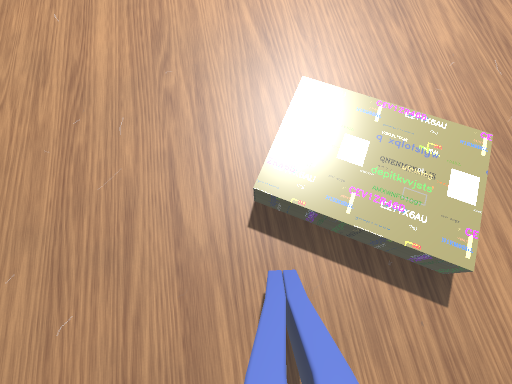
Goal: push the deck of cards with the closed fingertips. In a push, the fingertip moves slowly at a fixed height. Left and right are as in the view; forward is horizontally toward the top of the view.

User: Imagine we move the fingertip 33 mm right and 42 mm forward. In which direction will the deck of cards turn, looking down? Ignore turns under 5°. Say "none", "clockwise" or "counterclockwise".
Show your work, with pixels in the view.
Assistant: The push goes from (282, 285) to (345, 196).
In the view, it goes mostly up.
The center of mass is at (368, 168).
The push's line passes through the center of mass.
Pushing up, through the center of mass, slides it with almost no turn.
Answer: none
